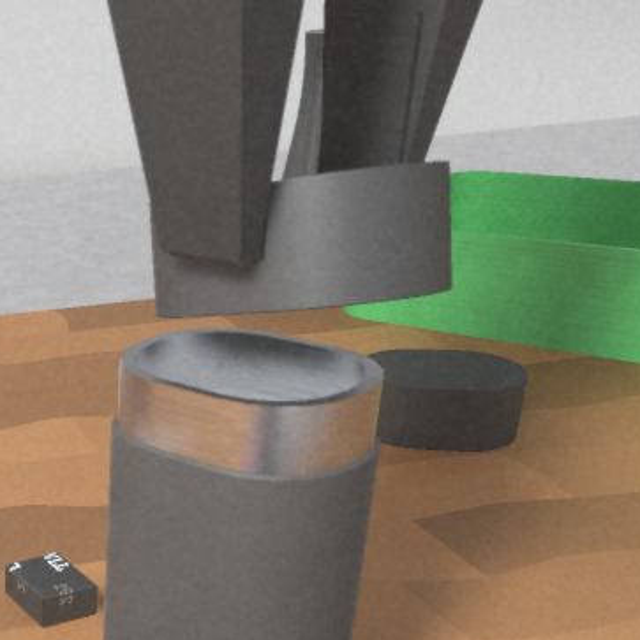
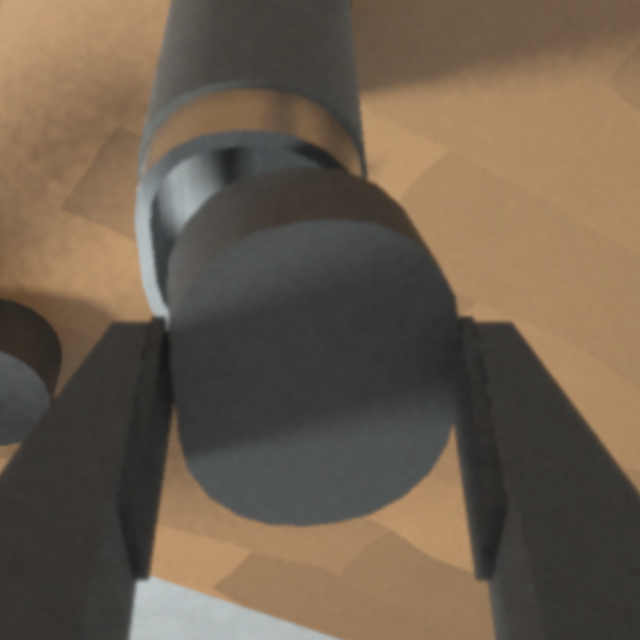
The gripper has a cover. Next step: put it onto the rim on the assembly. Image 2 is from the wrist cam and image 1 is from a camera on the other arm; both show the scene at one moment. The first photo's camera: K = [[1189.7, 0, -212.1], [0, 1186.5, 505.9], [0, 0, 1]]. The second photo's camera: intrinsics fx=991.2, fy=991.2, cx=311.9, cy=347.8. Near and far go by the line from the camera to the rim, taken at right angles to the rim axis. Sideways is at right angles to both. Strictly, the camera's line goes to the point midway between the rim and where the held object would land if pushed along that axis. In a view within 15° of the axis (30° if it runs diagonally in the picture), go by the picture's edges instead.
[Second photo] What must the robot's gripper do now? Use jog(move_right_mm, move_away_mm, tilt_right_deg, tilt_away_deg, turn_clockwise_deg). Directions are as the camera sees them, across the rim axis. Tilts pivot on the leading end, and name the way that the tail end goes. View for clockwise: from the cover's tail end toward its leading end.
jog(-7.7, -4.1, -7, 14, 1)
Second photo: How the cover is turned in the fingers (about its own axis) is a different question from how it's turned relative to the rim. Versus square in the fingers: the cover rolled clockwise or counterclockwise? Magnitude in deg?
counterclockwise, 1.2°
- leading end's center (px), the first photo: (296, 303)
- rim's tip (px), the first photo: (246, 363)
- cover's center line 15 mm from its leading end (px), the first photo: (293, 219)
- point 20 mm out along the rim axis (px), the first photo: (256, 257)
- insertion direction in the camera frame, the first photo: [0.08, 0.90, 0.43]
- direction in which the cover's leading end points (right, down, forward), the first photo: [0.12, 0.98, 0.18]
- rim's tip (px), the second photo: (251, 254)
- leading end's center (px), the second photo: (298, 316)
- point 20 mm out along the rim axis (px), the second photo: (248, 336)
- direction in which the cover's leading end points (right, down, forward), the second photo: [-0.15, -0.48, 0.86]
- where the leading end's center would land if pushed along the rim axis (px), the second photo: (297, 275)
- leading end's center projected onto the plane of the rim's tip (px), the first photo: (290, 357)
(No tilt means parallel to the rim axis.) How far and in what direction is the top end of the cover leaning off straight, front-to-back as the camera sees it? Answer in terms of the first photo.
13.2° away from the camera
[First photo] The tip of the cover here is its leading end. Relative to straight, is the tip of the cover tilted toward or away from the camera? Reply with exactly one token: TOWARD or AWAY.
TOWARD
